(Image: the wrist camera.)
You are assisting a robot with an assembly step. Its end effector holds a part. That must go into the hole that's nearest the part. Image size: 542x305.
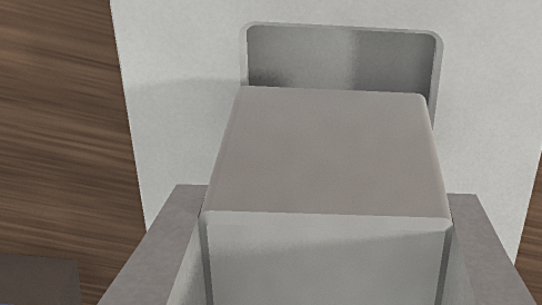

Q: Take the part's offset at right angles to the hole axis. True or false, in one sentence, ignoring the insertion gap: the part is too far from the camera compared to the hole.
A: True, it is too far from the camera.

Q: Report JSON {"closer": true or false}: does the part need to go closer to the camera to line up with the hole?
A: {"closer": true}

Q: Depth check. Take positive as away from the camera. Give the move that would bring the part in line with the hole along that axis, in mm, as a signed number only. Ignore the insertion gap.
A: -7.0

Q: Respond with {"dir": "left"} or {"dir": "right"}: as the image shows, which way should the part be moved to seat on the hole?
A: {"dir": "right"}
